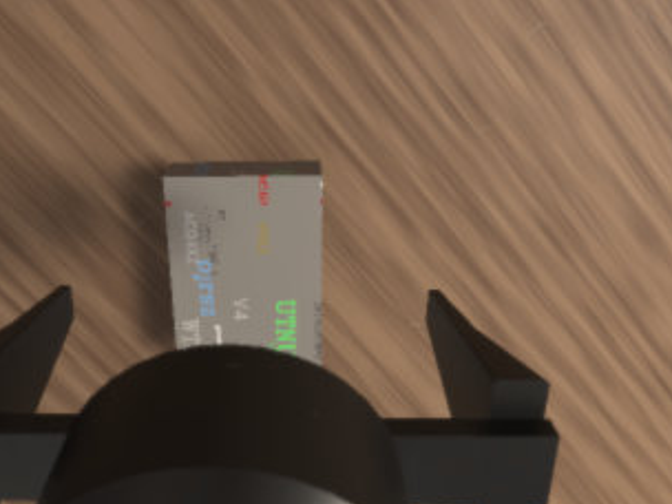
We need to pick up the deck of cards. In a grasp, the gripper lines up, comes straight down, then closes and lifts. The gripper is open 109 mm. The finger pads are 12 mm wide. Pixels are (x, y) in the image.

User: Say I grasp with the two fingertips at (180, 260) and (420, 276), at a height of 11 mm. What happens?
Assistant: A finger hits the deck of cards on the way in.
